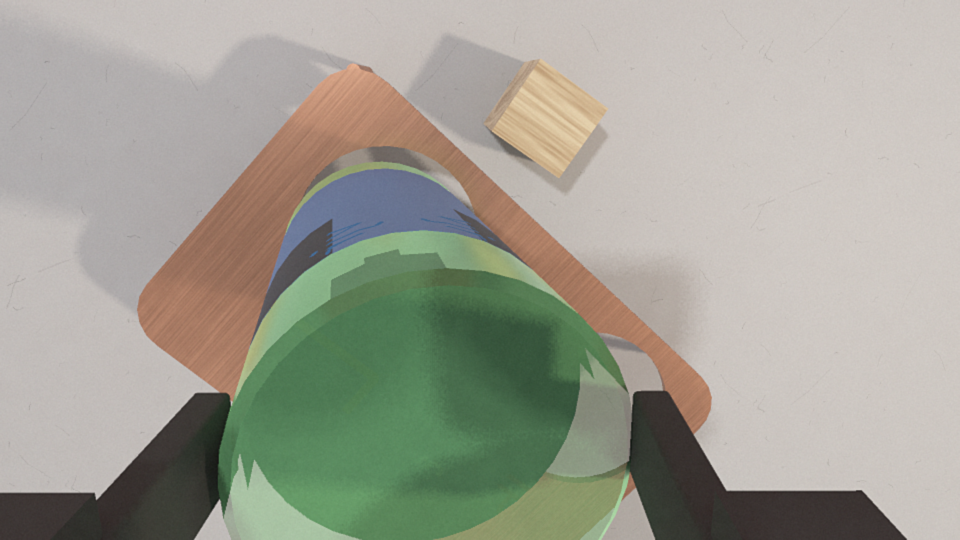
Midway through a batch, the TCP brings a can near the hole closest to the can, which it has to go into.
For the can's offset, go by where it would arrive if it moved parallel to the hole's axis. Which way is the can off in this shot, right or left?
It's off to the left.

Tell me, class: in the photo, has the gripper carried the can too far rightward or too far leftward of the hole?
It has carried it too far leftward.

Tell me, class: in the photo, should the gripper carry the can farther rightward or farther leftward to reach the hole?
It should carry it farther rightward.

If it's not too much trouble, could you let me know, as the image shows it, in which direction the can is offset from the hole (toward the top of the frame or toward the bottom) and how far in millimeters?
Toward the bottom of the frame, 1.5 mm

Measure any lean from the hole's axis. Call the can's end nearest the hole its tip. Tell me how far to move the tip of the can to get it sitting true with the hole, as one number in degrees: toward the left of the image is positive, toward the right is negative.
-8°
